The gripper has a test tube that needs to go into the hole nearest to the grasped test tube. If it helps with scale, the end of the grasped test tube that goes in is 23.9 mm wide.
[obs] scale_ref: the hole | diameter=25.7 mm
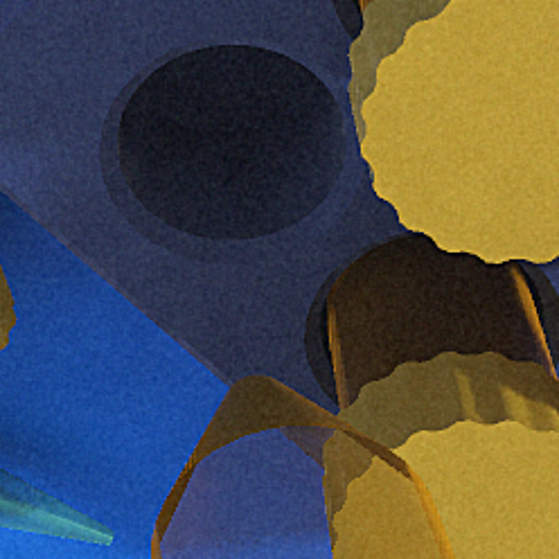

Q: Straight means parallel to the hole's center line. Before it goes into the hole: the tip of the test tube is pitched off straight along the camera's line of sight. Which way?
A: Away from the lens

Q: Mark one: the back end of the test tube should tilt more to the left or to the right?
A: left

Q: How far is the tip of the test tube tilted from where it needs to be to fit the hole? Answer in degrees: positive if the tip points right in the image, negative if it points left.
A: -5°
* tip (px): x=256, y=402
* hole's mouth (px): x=231, y=153
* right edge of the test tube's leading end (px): x=288, y=399
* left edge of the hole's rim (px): x=117, y=162
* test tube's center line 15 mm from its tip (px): x=282, y=502
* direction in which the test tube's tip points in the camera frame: [0.00, -0.33, 0.94]
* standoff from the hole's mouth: 44 mm
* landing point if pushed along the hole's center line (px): x=231, y=151
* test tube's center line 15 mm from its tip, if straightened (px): x=267, y=515
